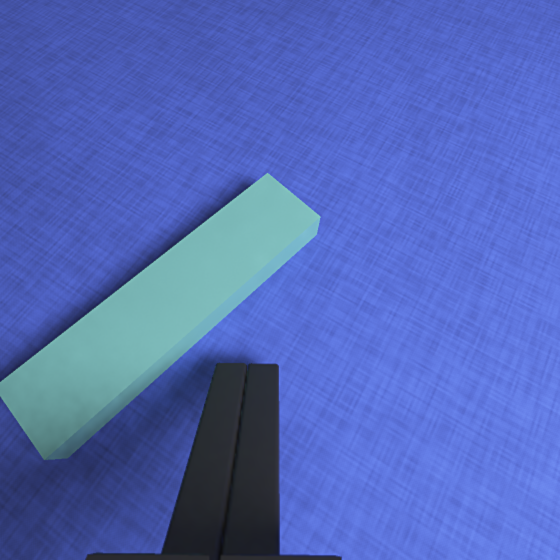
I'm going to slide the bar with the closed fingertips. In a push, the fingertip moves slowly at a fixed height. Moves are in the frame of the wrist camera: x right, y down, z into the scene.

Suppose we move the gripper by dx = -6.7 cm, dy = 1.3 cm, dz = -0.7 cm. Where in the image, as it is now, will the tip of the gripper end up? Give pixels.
[61, 411]

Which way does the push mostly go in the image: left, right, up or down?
left

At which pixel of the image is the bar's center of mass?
[178, 299]

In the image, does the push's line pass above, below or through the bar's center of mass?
Below it

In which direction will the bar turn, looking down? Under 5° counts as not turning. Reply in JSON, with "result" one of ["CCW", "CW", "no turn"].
{"result": "CW"}

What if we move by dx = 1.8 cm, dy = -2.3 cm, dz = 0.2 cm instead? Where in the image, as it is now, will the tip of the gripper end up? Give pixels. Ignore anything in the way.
[295, 309]

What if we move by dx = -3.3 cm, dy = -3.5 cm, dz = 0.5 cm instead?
[165, 280]
